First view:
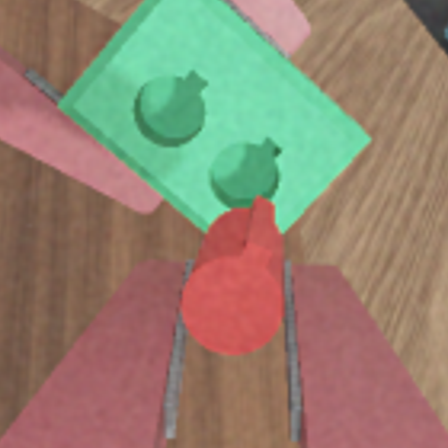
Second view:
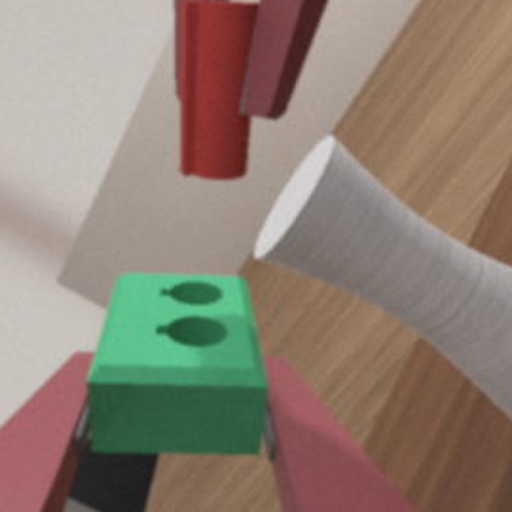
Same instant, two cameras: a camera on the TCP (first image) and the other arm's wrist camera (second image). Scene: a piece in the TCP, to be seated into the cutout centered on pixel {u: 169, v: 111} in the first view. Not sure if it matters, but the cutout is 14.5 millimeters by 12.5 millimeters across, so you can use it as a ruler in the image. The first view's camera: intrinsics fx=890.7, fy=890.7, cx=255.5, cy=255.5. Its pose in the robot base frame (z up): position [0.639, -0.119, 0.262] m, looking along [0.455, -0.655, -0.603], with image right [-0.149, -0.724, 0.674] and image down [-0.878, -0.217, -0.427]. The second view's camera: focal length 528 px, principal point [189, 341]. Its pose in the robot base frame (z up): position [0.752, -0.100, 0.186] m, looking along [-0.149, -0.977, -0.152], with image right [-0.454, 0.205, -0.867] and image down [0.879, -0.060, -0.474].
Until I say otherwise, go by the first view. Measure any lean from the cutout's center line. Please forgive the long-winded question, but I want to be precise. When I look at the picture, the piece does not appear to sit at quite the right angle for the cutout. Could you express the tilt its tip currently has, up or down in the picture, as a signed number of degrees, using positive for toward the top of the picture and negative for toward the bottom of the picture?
-2.4°
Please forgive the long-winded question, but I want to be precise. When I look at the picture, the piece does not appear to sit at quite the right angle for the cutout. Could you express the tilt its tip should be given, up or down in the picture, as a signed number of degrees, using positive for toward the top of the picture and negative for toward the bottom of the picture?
+2.4°
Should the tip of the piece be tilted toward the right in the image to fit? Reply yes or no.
no
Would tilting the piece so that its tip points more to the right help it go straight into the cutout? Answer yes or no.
no
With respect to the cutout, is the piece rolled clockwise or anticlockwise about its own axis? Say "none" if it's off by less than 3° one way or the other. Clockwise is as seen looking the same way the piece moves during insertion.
anticlockwise
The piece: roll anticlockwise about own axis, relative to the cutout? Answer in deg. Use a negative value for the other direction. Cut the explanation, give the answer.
+17.4
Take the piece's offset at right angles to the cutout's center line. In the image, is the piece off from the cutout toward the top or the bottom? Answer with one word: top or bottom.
bottom
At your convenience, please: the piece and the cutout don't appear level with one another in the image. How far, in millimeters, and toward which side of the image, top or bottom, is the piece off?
Toward the bottom, 17 mm
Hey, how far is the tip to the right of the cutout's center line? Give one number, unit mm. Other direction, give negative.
+13
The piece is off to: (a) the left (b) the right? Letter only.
b
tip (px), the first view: [243, 246]
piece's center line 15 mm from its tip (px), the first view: [238, 273]
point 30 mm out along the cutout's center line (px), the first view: [150, 139]
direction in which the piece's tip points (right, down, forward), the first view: [0.03, -0.24, 0.97]
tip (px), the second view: [218, 171]
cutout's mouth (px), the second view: [196, 330]
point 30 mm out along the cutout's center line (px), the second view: [202, 180]
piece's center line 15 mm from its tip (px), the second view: [222, 93]
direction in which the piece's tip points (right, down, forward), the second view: [-0.02, 0.83, 0.56]
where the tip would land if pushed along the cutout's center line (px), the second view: [211, 286]
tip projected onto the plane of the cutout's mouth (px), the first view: [245, 205]
